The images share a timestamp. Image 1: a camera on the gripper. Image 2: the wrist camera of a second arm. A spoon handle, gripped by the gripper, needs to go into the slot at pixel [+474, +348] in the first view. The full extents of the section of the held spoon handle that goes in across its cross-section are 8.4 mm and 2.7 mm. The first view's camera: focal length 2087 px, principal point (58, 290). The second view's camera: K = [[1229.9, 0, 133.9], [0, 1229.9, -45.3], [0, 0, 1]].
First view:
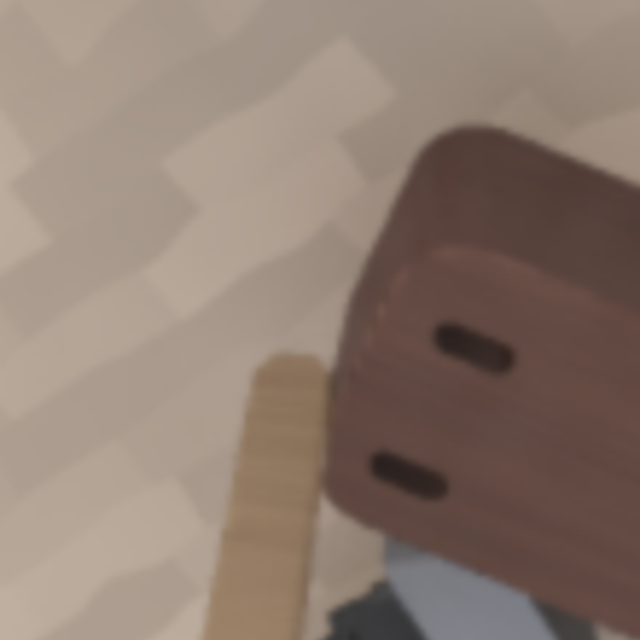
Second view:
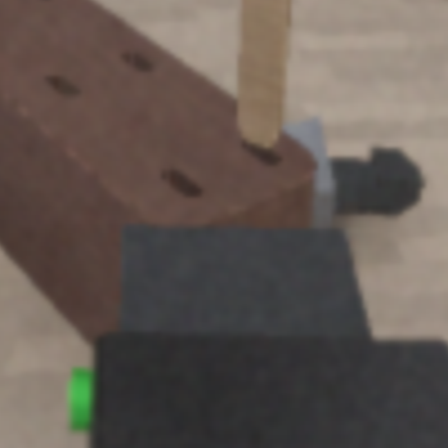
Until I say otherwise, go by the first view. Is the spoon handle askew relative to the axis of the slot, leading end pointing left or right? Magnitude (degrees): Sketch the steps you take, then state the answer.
Leading end at (296, 360)
30 mm back along its center line: (270, 522)
If it were straight, that would be at (258, 505)
The difference has a component of 14.5 px right
At about 11.1 px/mm, that's 14.5 / 11.1 = 1.3 mm
Its tail end leans asin(1.3 / 30) = 2° that way, so its leading end points left
So: Left, 2°

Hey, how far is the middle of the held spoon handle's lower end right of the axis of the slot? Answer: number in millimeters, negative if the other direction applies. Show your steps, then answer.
Leading end at (296, 360), slot at (474, 348)
Gap along the axis ≈ 18.4 mm
Pushed straight in, it lands at (315, 288)
Its miss has a component of 166.5 px left
Scale that way ≈ 9.14 px/mm
Offset = 166.5 / 9.14 = 18.2 mm
So: -18.2

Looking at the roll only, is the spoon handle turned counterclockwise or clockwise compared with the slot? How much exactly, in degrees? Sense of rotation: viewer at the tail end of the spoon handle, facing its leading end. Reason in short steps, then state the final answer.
Across its leading end, its midline runs from (272, 358) to (320, 363)
Matched to the slot, that would run from (274, 351) to (319, 369)
So it's rolled about 18° counterclockwise
So: Counterclockwise, 18°

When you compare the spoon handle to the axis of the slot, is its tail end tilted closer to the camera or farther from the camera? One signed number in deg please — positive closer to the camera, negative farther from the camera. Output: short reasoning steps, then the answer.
Leading end at (296, 360)
30 mm back along its center line: (270, 522)
If it were straight, that would be at (258, 505)
The difference has a component of 15.6 px farther from the camera
At about 9.51 px/mm, that's 15.6 / 9.51 = 1.6 mm
Its tail end leans asin(1.6 / 30) = 3° that way, so its leading end points closer to the camera
So: -3

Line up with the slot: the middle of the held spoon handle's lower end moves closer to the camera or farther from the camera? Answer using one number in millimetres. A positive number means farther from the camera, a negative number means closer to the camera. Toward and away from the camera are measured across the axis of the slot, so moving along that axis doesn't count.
4.0

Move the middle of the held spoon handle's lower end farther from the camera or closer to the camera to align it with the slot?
Farther
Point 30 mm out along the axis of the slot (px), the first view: (462, 480)
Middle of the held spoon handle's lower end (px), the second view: (258, 141)
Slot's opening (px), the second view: (181, 183)
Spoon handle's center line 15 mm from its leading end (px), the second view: (263, 55)
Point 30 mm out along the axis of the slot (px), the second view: (186, 31)
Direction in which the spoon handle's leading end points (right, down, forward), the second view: [-0.02, 0.94, 0.35]
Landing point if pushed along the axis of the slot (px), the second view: (252, 237)
